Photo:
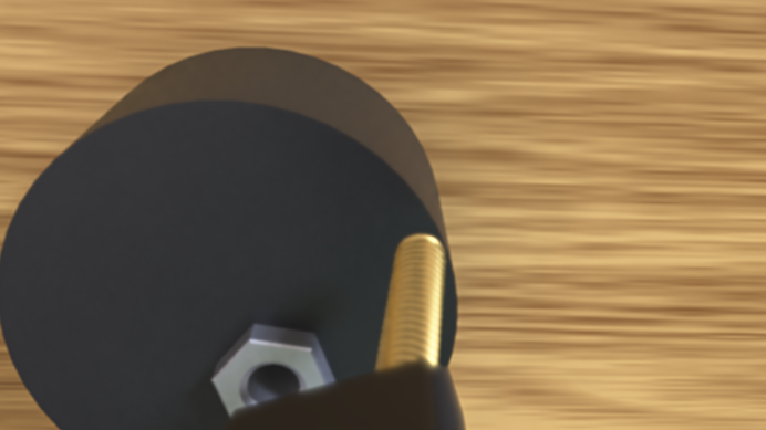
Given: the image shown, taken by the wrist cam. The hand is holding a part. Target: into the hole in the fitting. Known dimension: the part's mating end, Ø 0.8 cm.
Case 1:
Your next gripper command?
Swing the part's tail end 6 degrees right and 6 degrees towards the camera, pivoting on its leading end. Move the part 23 mm left and 33 mm away from the camera. Then push it straight in.
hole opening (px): (273, 390)
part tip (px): (420, 254)
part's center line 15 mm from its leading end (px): (414, 308)
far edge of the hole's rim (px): (272, 412)
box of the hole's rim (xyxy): [246, 367, 299, 412]
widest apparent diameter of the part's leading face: 48 px
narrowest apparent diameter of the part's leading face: 41 px
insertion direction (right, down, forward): [-0.06, -0.36, 0.93]
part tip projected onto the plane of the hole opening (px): (418, 232)
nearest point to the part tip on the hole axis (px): (267, 420)
